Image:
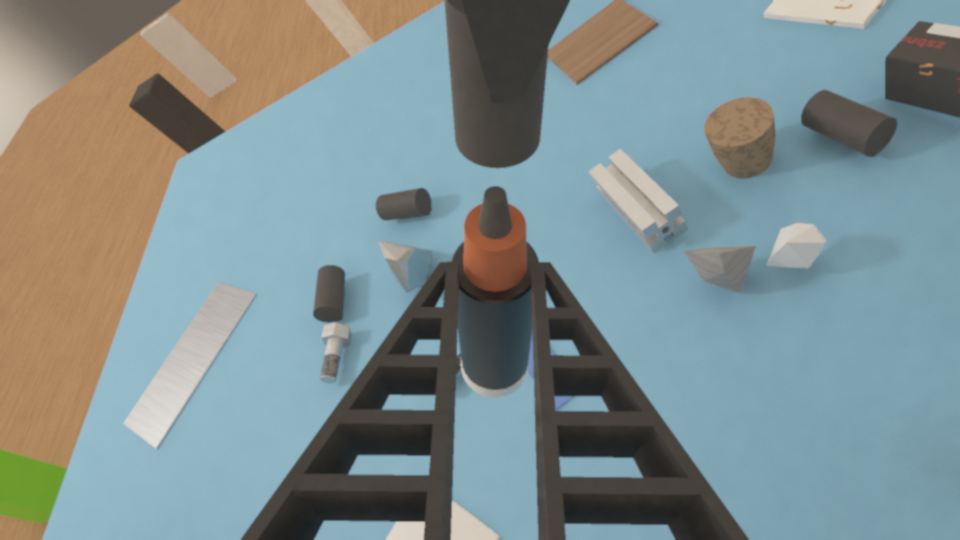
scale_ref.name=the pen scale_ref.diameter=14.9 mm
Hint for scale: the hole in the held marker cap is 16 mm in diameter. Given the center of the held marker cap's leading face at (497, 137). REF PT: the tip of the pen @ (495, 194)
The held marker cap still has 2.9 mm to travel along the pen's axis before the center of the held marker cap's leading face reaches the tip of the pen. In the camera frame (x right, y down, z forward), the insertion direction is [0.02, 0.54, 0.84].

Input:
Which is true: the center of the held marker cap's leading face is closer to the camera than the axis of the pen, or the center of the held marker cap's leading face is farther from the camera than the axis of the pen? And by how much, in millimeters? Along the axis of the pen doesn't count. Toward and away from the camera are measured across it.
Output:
farther, 13 mm
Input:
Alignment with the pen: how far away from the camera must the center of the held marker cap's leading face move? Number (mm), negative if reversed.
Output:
-13
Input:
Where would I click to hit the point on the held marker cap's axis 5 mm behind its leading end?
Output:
(497, 119)
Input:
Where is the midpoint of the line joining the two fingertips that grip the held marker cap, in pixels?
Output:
(506, 49)
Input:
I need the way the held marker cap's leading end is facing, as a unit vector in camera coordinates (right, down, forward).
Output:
[0.02, 0.54, 0.84]
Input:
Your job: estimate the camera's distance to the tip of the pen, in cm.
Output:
12.0 cm
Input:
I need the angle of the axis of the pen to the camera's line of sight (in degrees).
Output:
40.0 degrees
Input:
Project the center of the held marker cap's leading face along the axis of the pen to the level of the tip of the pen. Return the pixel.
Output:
(497, 147)
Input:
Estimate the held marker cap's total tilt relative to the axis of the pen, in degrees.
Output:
0.1 degrees
